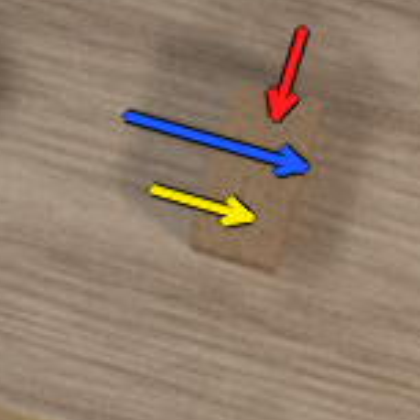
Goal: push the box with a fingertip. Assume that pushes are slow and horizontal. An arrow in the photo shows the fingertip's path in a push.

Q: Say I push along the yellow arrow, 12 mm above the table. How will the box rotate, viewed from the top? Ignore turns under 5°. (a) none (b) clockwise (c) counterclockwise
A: c
